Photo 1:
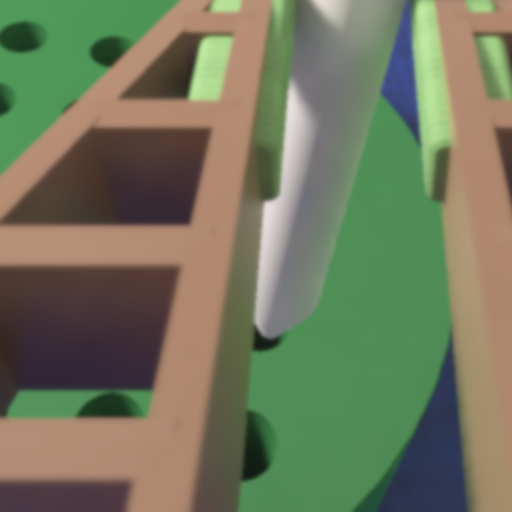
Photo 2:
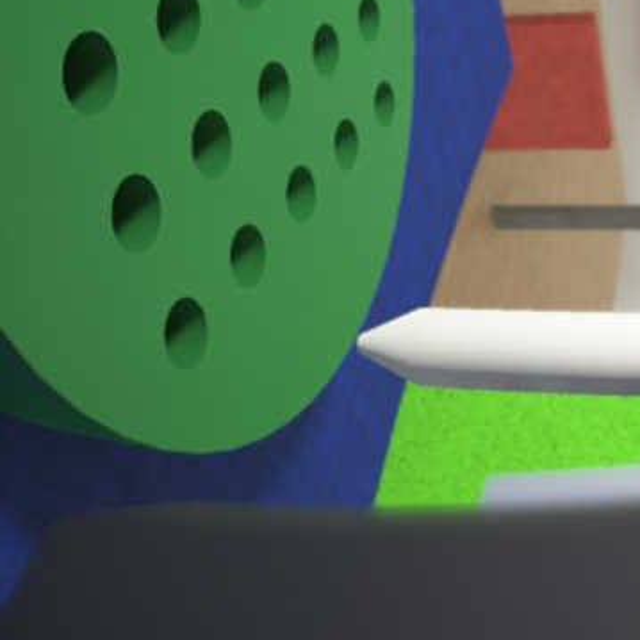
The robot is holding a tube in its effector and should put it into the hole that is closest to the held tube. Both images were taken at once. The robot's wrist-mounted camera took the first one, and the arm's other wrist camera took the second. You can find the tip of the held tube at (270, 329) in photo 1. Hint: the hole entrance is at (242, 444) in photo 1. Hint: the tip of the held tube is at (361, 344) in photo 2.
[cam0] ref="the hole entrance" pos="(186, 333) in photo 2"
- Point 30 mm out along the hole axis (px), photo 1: (261, 365)
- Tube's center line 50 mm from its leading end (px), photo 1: (318, 129)
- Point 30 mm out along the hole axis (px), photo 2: (310, 343)
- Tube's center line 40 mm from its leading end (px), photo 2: (582, 353)
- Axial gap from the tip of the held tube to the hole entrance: 40 mm
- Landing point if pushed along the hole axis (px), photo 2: (188, 331)
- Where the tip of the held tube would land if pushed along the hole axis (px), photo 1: (243, 439)

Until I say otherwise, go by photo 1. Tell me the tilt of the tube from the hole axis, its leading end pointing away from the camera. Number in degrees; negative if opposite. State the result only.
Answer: 0

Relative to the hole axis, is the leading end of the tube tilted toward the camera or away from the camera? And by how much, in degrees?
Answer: 0°
